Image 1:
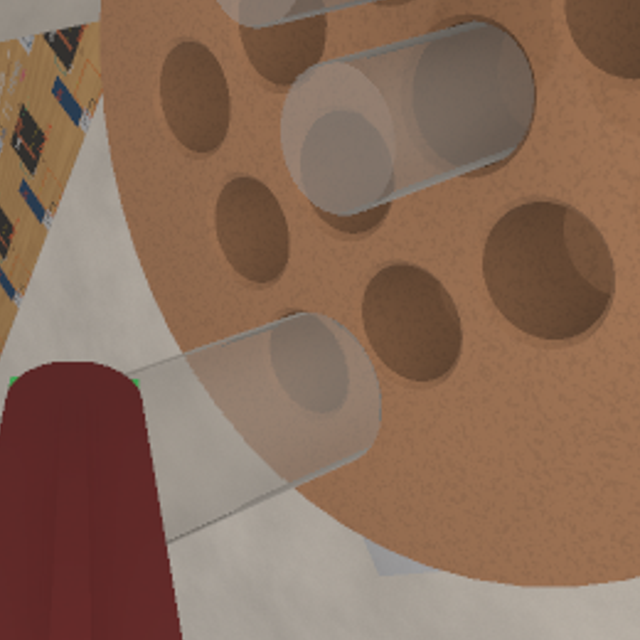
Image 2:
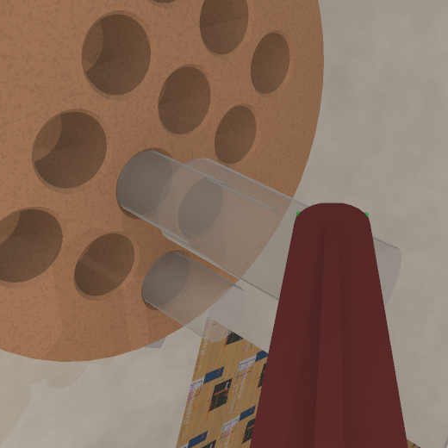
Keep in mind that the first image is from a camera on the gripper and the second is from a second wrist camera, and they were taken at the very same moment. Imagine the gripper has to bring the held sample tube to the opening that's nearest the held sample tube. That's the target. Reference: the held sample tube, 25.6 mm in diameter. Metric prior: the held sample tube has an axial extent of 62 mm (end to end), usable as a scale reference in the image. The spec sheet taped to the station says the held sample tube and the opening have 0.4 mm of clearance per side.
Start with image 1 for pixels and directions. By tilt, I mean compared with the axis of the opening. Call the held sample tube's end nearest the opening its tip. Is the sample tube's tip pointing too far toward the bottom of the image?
Yes
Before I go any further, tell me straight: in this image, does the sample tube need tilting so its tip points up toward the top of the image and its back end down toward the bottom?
Yes
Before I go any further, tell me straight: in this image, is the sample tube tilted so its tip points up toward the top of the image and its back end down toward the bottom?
No
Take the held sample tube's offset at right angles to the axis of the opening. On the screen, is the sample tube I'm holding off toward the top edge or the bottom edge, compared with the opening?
bottom
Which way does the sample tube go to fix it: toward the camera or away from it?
Toward the camera, 3 mm.
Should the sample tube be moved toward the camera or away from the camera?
toward the camera
